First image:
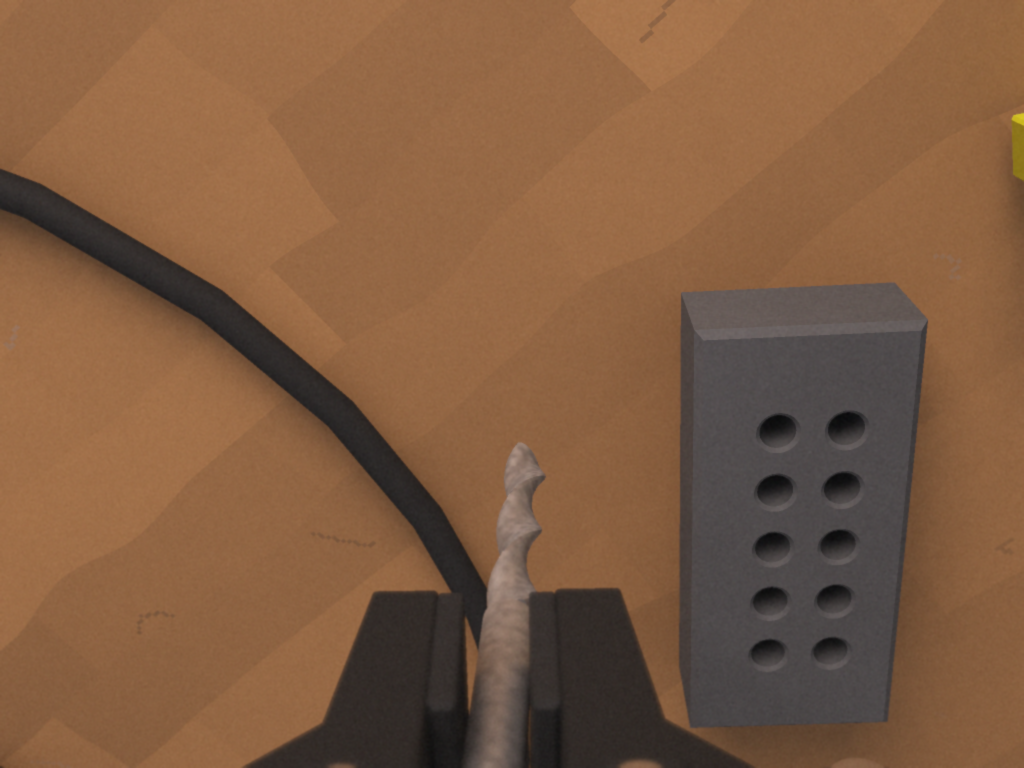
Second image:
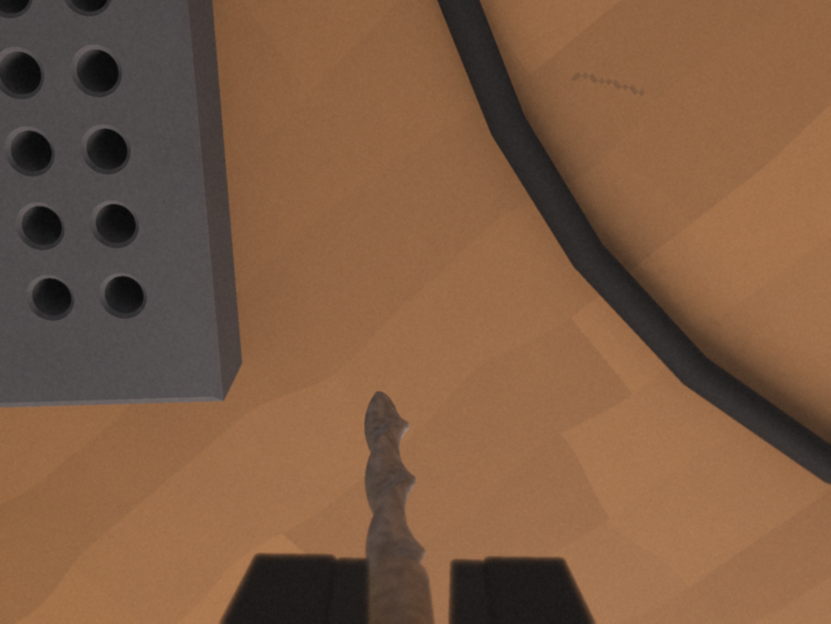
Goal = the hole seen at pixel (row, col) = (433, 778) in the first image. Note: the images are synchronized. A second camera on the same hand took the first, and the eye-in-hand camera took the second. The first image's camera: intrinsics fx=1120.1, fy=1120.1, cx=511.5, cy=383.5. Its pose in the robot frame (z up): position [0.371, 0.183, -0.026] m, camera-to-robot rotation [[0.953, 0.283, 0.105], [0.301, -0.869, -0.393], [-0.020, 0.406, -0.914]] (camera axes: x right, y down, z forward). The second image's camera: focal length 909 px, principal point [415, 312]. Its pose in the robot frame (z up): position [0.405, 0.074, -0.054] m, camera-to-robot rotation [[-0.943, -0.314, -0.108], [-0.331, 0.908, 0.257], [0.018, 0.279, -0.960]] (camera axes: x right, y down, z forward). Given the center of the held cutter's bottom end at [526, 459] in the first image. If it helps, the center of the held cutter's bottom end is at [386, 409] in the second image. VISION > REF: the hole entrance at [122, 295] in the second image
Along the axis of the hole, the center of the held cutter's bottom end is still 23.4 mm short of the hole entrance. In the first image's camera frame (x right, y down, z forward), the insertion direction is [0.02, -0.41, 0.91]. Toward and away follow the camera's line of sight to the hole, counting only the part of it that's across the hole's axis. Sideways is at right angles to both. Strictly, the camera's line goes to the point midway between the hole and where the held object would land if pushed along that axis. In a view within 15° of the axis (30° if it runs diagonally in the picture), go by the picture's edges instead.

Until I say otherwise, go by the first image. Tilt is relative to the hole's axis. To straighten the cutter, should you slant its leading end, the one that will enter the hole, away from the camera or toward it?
toward

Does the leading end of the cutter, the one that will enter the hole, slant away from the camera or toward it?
away

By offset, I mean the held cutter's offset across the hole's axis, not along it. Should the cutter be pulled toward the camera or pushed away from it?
pushed

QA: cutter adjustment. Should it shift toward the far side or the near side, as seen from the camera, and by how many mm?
Far side, 17 mm

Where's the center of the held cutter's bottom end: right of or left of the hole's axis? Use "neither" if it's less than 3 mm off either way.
Left

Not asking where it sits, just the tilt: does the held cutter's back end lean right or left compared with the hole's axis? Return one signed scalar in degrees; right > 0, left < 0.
-2

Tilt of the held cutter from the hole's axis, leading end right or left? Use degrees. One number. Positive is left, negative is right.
-2
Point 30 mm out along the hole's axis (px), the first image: [823, 535]
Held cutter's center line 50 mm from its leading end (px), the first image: [501, 699]
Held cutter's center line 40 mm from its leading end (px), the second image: [398, 601]
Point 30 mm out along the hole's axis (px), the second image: [46, 364]
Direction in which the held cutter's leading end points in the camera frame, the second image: [-0.06, -0.30, 0.95]
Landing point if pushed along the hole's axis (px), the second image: [388, 350]
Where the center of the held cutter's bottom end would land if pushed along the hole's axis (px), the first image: [528, 388]

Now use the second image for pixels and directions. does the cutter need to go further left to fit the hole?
yes

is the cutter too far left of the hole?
no
